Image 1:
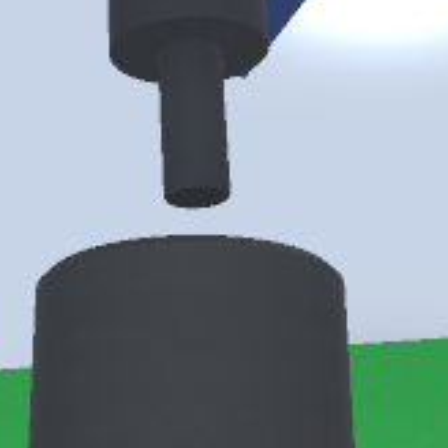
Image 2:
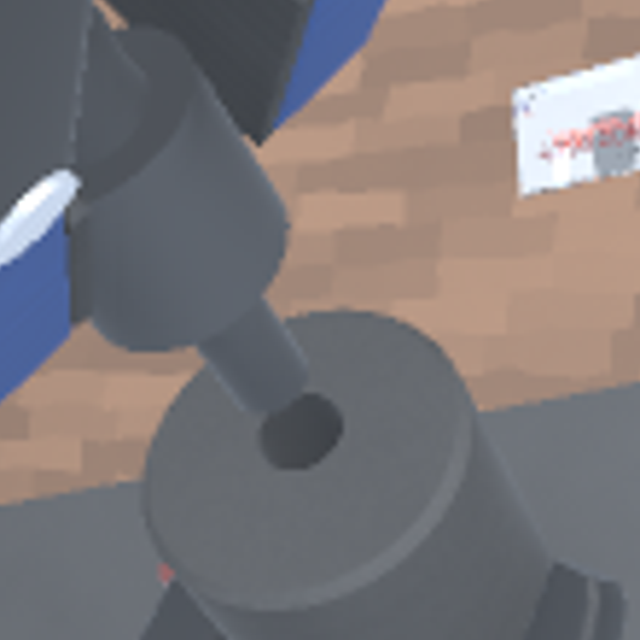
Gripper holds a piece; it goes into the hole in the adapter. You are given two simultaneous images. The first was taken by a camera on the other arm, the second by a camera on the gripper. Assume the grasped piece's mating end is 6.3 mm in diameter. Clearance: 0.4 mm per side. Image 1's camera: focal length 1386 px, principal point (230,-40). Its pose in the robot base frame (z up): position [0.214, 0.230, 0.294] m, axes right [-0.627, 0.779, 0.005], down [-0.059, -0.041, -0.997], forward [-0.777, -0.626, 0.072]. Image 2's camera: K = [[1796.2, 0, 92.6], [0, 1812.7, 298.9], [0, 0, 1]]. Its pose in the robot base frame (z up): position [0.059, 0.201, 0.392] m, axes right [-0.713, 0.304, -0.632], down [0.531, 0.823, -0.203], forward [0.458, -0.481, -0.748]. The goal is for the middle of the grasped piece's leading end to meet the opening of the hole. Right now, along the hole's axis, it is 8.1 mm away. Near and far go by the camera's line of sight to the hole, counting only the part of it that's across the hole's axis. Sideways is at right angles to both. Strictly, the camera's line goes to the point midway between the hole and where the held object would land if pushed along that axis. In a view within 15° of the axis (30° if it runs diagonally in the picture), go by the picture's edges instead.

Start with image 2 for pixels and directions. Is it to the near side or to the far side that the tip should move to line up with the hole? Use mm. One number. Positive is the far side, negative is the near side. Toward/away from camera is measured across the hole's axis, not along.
1.2
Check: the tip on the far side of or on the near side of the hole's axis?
near side
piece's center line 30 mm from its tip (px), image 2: (83,117)
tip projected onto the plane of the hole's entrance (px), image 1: (198,283)
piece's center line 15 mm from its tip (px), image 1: (189,52)
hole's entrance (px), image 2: (300,432)
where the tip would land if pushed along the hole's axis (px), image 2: (309,439)
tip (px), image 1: (197,198)
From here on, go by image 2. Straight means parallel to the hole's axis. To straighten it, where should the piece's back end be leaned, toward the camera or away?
It should be leaned toward the camera.
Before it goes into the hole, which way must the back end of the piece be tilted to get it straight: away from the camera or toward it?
The back end must be tilted 2° toward the camera.
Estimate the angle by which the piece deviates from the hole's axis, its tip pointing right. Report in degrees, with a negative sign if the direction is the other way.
2
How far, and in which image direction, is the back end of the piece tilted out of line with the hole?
2° to the left
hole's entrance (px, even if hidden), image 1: (185,284)
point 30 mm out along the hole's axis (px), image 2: (143,189)
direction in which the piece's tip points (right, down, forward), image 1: [0.06, 0.87, -0.48]
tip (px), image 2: (271,381)
